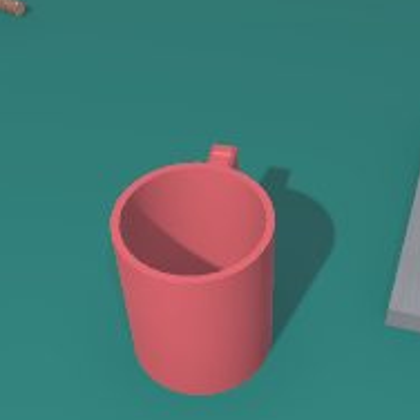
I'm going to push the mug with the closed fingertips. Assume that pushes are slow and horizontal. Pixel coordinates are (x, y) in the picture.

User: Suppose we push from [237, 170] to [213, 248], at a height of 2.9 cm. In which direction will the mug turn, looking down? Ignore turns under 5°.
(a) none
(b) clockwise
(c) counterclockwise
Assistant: a
